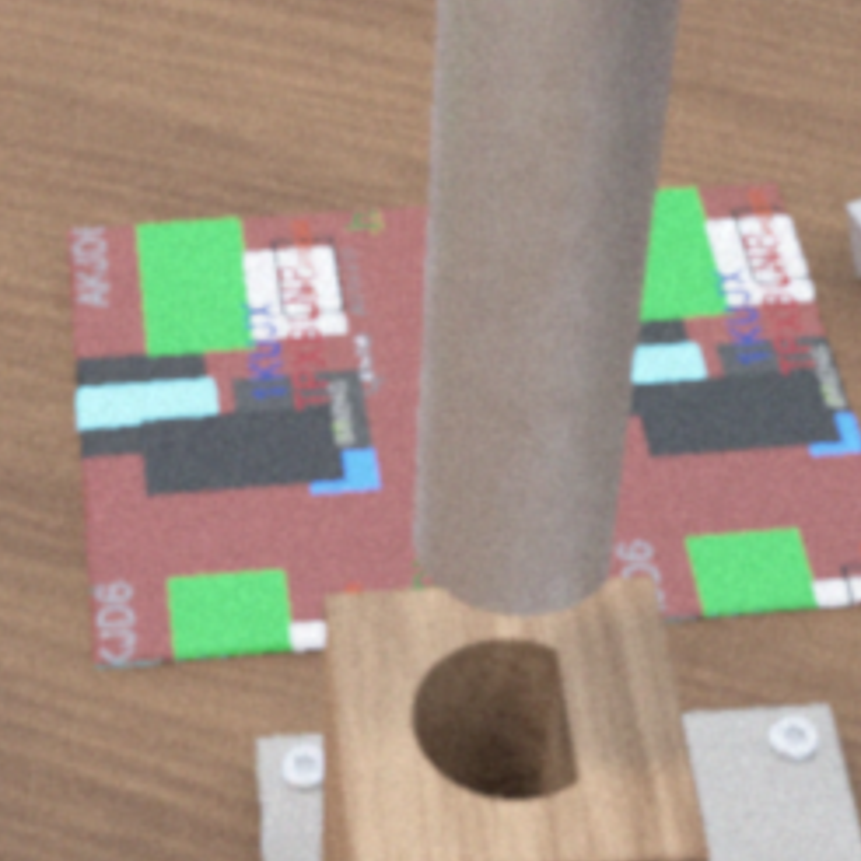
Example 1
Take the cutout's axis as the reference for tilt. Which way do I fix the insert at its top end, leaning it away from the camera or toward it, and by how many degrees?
Toward the camera, 2°
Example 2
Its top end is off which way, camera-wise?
Away from the camera.
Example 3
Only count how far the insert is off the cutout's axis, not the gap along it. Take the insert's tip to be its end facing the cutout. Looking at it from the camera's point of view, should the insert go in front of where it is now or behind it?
front
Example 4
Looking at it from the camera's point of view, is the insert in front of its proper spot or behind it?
behind
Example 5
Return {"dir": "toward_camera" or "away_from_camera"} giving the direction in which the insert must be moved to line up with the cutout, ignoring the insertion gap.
{"dir": "toward_camera"}
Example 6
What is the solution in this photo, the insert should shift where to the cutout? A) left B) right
B
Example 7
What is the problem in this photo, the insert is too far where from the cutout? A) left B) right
A
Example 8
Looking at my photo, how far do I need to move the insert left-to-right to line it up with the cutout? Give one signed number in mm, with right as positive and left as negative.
+1.0 mm
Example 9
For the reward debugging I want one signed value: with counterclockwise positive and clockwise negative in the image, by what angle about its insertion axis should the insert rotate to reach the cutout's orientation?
-18°
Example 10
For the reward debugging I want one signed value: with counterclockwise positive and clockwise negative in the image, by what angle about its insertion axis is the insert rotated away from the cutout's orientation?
18°
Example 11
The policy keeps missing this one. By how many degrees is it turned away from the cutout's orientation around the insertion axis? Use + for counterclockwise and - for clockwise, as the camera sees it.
18°
